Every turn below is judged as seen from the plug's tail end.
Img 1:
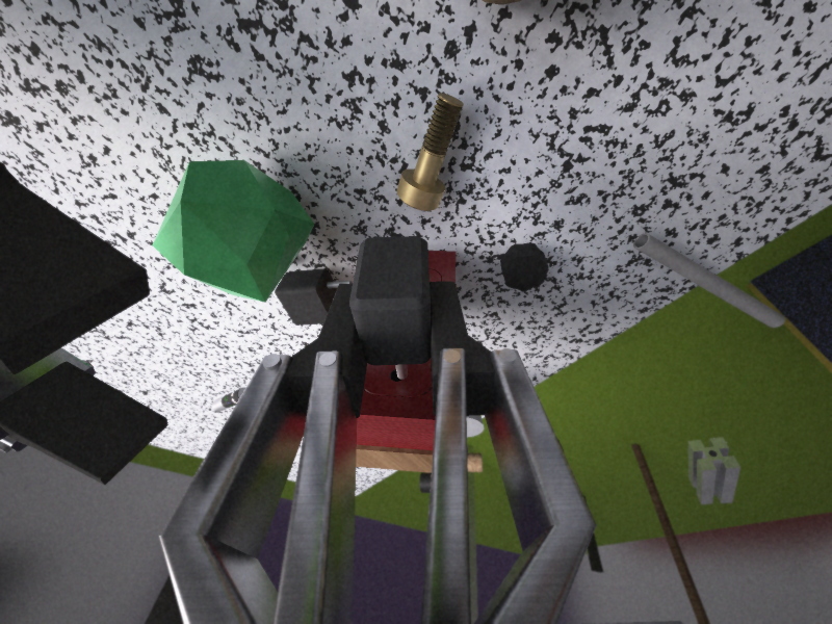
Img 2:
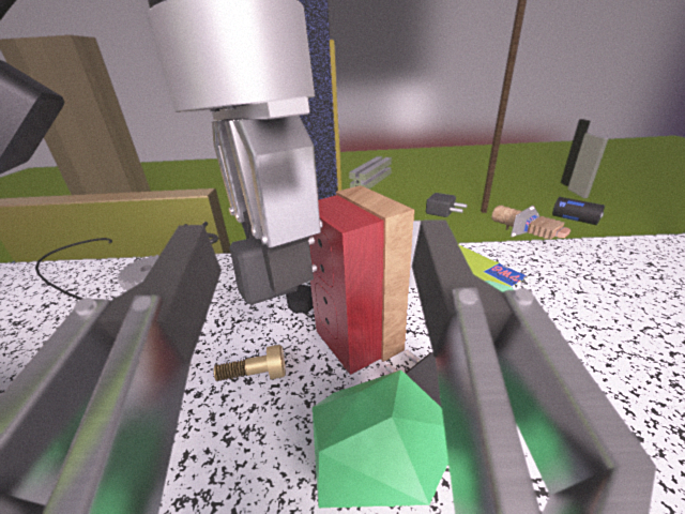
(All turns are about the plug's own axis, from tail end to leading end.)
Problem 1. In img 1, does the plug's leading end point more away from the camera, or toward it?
away
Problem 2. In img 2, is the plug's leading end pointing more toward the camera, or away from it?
away
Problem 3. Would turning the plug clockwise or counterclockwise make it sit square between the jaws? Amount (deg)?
0.0°
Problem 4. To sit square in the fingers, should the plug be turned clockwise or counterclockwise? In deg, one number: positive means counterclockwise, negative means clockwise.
0.0
